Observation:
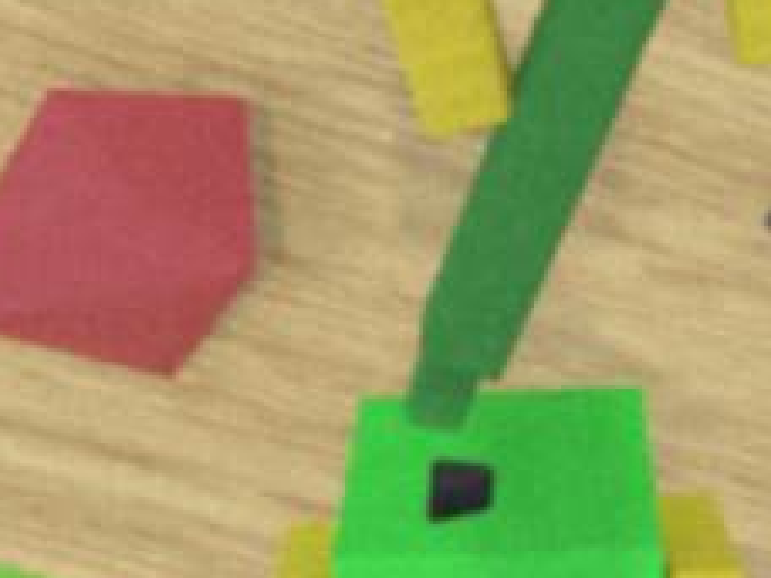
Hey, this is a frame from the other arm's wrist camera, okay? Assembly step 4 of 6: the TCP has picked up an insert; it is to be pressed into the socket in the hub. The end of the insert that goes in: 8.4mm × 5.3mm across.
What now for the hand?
Tilt the insert's rear end 27° to the left and 9° toward the viewer, pivoting on its tip. Shift the insert 1.7 mm to the right. Then push it straight in.

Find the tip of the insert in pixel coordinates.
(432, 411)

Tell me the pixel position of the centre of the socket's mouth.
(461, 488)

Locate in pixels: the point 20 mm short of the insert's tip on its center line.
(517, 205)

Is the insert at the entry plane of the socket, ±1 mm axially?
No

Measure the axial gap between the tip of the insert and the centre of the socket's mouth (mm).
9.3 mm

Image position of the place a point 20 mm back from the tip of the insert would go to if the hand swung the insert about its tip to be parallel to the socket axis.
(404, 207)

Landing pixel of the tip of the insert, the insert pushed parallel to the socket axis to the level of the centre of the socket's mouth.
(443, 489)
